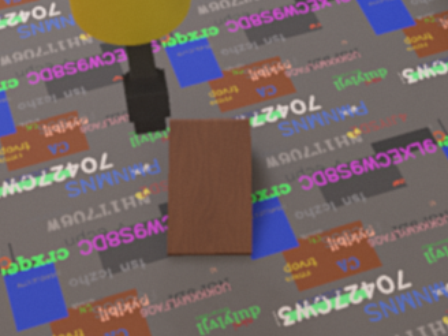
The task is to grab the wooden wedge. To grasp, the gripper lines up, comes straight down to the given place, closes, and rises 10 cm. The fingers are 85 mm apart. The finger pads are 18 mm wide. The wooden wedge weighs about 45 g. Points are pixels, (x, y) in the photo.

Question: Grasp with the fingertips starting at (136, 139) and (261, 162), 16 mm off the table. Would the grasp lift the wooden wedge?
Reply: Yes.
